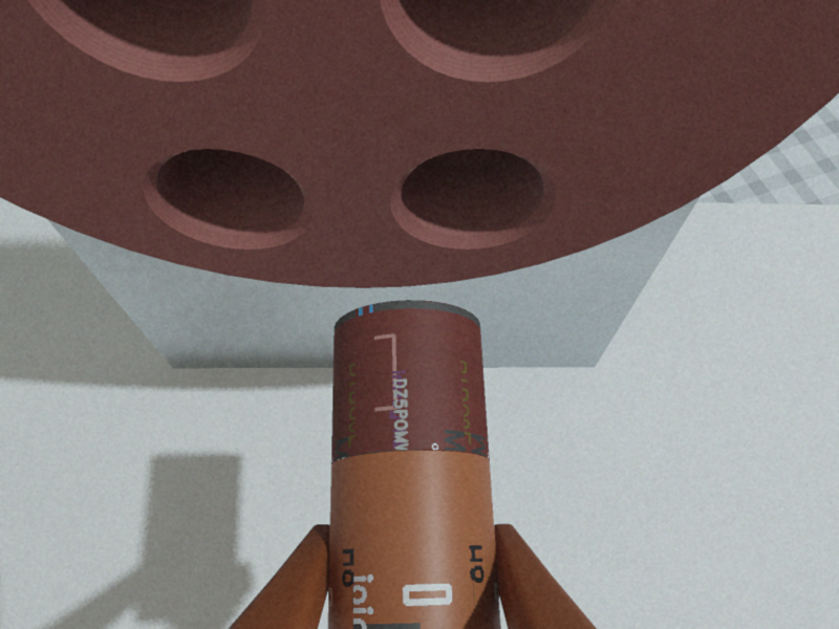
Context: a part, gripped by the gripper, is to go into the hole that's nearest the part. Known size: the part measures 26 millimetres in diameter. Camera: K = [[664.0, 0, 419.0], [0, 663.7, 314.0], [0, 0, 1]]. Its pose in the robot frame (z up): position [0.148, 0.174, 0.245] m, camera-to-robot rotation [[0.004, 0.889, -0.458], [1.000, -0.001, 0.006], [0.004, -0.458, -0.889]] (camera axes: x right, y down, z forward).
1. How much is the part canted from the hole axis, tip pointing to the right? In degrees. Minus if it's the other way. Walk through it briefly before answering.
Tip at [407, 327]
30 mm back along its center line: [411, 501]
If it were straight, that would be at [406, 498]
The difference has a component of 4.1 px to the right
At about 6.27 px/mm, that's 4.1 / 6.27 = 0.7 mm
Its rear end leans asin(0.7 / 30) = 1° that way, so its tip points to the left
So: -1
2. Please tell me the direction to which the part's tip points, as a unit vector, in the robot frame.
[-1.00, -0.03, 0.09]
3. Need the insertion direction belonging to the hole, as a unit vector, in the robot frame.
[-1.00, 0.00, 0.00]
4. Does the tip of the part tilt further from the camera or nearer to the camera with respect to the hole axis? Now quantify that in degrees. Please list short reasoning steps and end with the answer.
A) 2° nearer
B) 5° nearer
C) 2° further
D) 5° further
Tip at [407, 327]
30 mm back along its center line: [411, 501]
If it were straight, that would be at [406, 498]
The difference has a component of 3.6 px further from the camera
At about 1.36 px/mm, that's 3.6 / 1.36 = 2.6 mm
Its rear end leans asin(2.6 / 30) = 5° that way, so its tip points nearer to the camera
So: B
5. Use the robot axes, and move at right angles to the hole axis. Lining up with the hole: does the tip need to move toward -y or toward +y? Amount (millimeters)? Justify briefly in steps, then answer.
Move to the right ≈ 12.7 mm, along [0.00, 1.00, 0.05]
Move further from the camera ≈ 0.2 mm, along [0.00, 0.05, -1.00]
y: 12.7 × 1.0 + 0.2 × 0.05 = 12.7 mm
So: 12.7 mm +y
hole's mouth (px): [472, 204]
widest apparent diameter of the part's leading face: 146 px
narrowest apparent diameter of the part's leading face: 52 px
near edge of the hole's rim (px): [474, 156]
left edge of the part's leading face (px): [334, 330]
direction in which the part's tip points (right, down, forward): [-0.03, -0.93, 0.38]
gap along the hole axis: 26.7 mm
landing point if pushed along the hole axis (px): [407, 205]
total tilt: 5°
